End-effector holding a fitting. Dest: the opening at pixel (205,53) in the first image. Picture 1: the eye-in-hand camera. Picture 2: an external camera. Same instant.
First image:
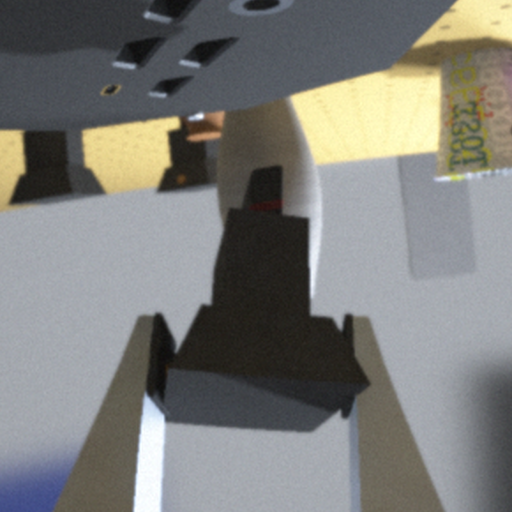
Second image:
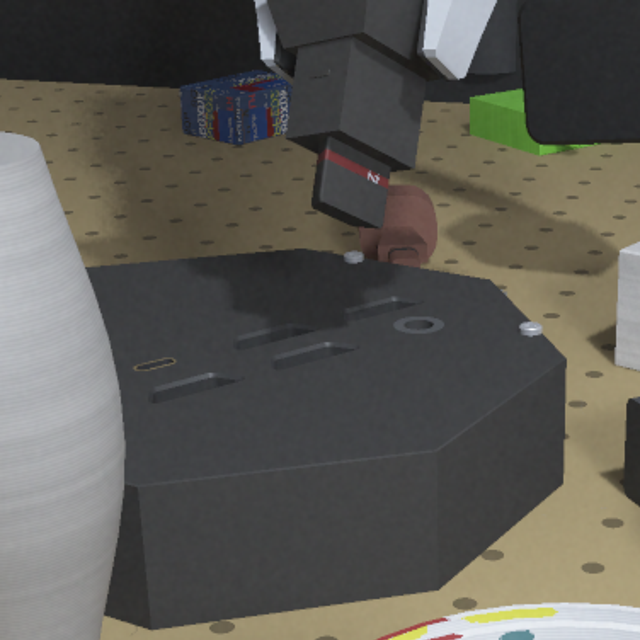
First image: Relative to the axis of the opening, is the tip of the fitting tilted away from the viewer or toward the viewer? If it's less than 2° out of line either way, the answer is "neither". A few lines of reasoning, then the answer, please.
If it were straight, the fitting would be seen about 87° from end-on
It's seen about 55° from end-on
Its back end leans 87 - 55 = 32° toward the viewer, so its tip points away from the viewer
=> Away

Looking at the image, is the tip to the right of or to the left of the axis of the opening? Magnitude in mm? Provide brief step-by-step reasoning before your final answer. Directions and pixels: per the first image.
Tip at [259, 189], opening at [205, 53]
Gap along the axis ≈ 32.9 mm
Pushed straight in, it lands at [243, 47]
Its miss has a component of 39.1 px to the right
Scale that way ≈ 4.39 px/mm
Offset = 39.1 / 4.39 = 8.9 mm
=> 8.9 mm right

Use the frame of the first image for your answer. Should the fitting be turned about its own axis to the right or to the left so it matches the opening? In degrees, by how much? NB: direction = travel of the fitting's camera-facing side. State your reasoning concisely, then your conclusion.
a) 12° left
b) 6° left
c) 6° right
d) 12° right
Across its tip, its midline runs from [246, 187] to [273, 191]
Matched to the opening, that would run from [247, 186] to [272, 193]
So it's rolled about 12° to the left
=> d

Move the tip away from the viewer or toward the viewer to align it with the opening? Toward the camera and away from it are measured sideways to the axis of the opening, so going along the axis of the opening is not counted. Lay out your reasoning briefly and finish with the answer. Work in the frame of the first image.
The first image: tip at [259, 189], opening at [205, 53]
The second image: tip at [342, 216], opening at [310, 353]
Let g be the gap along the axis, d the offset away from the first image's camera, and s the offset to the right in the first image
s ≈ 8.9 mm
In the first image it looks 31.0 mm out along the axis: 0.96 g + 0.29 d - 0.01 s = 31.0
In the second image it looks 29.5 mm out along the axis: 0.94 g - 0.29 d - 0.2 s = 29.5
Solving: g = 32.8 mm, d = -1.5 mm
=> Away

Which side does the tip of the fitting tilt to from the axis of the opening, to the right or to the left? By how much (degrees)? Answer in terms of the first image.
8° right

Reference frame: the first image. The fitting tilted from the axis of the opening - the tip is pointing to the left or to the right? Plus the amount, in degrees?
8° right
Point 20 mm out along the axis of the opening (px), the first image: [213, 138]
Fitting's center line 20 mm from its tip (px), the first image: [256, 269]
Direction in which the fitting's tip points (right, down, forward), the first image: [0.00, -0.87, 0.49]
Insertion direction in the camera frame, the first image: [-0.12, -0.99, -0.05]
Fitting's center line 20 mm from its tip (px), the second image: [354, 128]
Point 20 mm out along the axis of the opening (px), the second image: [306, 269]
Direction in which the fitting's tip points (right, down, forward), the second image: [-0.13, 0.98, -0.14]
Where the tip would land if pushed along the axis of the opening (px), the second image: [347, 358]
